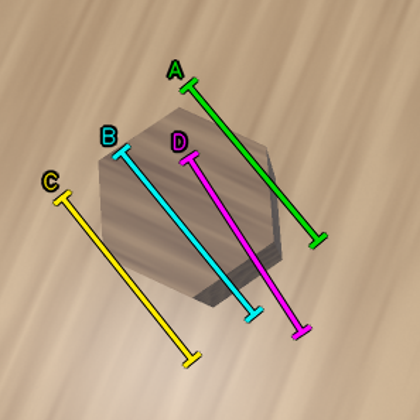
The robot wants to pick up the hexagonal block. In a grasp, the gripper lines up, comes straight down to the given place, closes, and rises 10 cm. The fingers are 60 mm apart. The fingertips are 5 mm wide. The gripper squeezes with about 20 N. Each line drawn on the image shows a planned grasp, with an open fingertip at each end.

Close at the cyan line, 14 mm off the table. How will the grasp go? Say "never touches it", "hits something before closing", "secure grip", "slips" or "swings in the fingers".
secure grip
